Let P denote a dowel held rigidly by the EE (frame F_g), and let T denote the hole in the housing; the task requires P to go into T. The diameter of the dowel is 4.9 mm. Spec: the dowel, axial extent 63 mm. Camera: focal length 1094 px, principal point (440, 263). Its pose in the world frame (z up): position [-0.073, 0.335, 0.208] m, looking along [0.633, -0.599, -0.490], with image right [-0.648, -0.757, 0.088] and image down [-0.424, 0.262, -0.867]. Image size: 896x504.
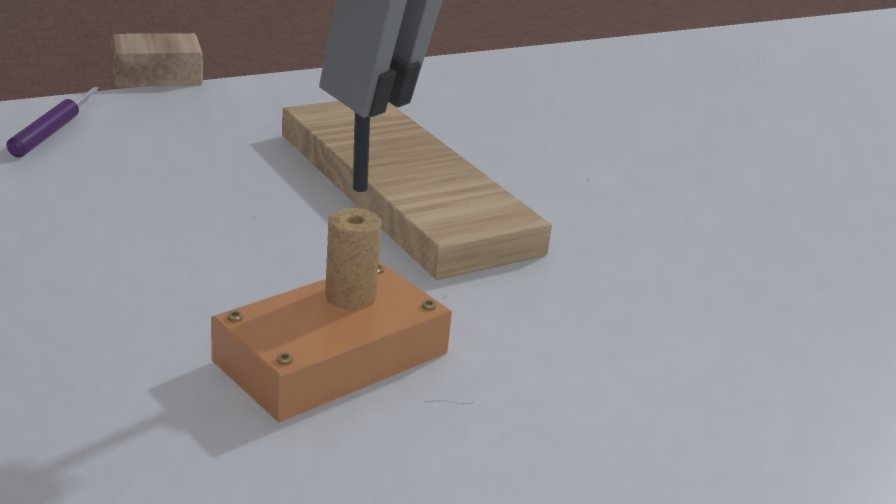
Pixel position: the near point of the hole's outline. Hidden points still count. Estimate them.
(354, 223)
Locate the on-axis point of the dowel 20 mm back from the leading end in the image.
(361, 131)
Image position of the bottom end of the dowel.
(360, 189)
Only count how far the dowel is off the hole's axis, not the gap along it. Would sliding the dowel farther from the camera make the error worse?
Yes
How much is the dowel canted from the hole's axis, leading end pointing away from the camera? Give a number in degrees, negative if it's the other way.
+1
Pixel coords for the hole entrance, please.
(355, 219)
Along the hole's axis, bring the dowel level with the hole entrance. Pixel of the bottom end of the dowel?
(358, 210)
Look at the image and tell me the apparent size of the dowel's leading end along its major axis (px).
15 px
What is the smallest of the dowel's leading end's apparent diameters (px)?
7 px
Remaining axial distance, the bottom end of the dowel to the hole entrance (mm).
7.8 mm
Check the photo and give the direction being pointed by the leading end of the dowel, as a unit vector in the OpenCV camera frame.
[-0.07, 0.86, 0.51]
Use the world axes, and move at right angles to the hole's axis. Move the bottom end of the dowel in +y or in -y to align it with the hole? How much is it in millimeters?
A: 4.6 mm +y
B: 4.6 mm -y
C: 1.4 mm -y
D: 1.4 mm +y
A
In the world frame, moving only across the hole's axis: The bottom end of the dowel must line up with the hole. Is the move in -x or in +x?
-x
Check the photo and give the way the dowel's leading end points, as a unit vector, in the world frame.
[0.00, -0.03, -1.00]
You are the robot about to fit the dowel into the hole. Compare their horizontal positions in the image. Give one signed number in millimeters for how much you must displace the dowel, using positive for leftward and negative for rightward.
+1.1 mm
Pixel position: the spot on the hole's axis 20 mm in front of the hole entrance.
(358, 161)
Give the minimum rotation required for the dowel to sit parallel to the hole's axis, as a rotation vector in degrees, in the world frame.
[2, 0, 0]
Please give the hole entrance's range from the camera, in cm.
34.8 cm
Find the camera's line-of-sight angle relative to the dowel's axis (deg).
63 deg
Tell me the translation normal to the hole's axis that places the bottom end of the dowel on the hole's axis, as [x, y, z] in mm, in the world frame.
[-4.1, 4.6, 0.0]
